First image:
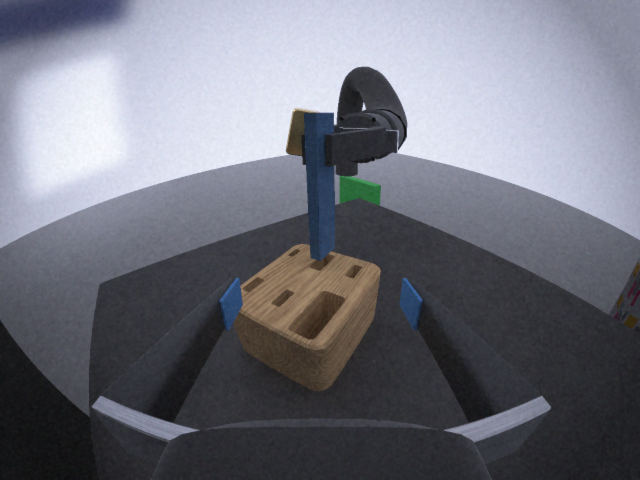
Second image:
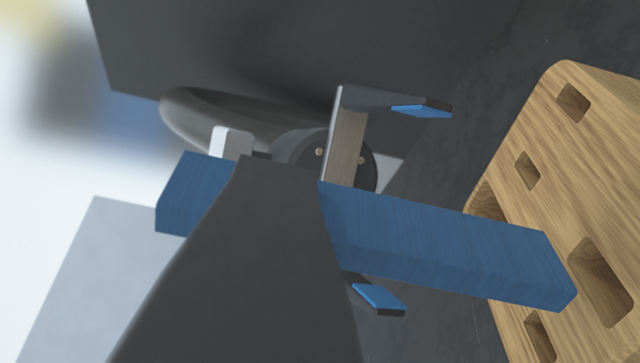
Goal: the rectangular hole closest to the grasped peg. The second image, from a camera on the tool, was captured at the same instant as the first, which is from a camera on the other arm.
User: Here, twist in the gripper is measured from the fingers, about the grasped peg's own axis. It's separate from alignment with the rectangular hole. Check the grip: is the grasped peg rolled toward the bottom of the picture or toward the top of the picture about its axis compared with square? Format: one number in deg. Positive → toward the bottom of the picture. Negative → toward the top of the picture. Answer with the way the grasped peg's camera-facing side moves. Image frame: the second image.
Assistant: +7

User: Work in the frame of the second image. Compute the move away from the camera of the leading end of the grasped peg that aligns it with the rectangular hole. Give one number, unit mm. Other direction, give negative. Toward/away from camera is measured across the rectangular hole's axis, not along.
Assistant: -4.4

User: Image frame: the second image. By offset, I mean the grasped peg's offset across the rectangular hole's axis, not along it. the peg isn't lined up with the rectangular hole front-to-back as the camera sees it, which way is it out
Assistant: back, away from the camera
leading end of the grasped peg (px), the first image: (323, 252)
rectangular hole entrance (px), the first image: (322, 261)
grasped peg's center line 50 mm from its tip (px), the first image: (321, 195)
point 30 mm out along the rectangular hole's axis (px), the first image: (321, 230)
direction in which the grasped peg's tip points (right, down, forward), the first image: [0.02, 0.87, 0.49]
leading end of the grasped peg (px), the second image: (549, 269)
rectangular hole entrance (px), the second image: (596, 279)
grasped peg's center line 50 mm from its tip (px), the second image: (391, 235)
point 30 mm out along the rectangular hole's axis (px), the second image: (502, 259)
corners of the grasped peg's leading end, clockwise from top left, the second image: (542, 229), (579, 292), (557, 315), (525, 250)
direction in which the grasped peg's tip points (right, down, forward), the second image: [0.97, 0.22, 0.12]
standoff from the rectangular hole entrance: 11.9 mm
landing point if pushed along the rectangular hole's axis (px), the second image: (585, 277)
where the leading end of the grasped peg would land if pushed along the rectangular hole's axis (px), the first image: (323, 264)
